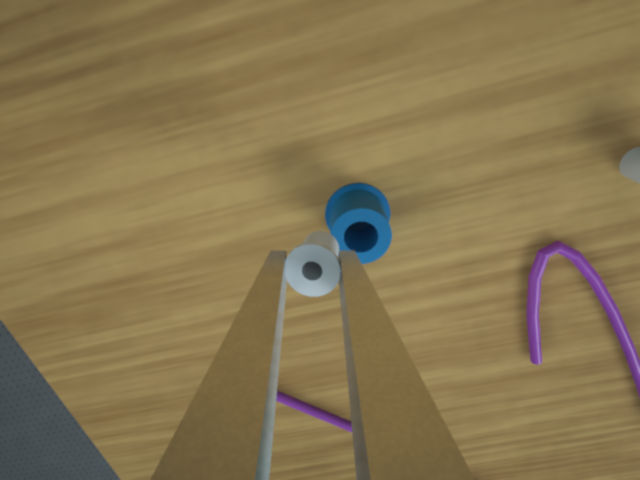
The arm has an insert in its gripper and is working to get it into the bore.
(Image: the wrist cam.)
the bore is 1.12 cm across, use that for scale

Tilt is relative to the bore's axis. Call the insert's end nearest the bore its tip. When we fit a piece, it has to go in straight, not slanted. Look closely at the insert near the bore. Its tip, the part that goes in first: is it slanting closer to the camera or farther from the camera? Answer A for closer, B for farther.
B
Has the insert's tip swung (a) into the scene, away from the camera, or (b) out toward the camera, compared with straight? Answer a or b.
a
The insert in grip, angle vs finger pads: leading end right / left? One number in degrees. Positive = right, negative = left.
8.8
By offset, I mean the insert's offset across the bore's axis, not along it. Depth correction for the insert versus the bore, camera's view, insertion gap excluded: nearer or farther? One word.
farther
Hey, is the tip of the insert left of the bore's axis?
Yes
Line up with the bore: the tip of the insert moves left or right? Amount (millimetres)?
Right, 12.7 mm
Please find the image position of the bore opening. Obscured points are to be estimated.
(361, 237)
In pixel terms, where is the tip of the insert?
(320, 248)
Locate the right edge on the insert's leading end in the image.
(338, 248)
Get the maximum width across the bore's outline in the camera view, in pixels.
35 px
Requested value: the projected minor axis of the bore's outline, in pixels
31 px
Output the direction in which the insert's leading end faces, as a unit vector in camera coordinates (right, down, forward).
[0.13, -0.33, 0.93]
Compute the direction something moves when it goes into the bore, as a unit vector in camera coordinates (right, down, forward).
[0.03, -0.43, 0.90]
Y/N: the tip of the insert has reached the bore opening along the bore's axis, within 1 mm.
No
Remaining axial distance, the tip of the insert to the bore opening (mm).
11.4 mm
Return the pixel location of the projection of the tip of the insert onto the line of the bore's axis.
(363, 253)
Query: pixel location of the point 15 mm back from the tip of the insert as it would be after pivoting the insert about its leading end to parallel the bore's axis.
(319, 274)
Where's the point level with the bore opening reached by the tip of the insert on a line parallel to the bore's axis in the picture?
(321, 232)
